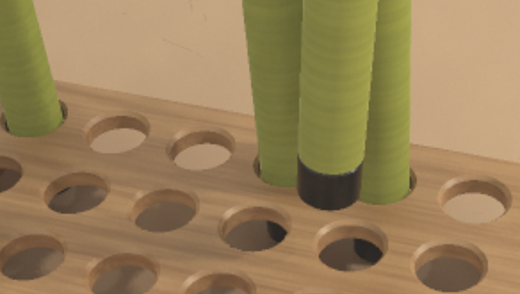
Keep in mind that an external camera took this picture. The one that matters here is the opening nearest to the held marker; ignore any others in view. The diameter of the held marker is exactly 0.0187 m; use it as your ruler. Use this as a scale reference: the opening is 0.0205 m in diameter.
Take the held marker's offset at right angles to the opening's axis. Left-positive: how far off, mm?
5.6 mm
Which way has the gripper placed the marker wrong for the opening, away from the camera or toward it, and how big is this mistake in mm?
Away from the camera, 1.9 mm.
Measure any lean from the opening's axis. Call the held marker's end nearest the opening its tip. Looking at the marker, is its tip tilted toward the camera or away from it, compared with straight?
away
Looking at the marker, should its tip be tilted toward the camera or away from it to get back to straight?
toward
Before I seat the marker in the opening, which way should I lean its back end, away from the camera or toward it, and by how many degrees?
Away from the camera, by 2 degrees.
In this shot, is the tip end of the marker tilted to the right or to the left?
It's tilted to the left.
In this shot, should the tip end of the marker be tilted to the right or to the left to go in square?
It should be tilted to the right.
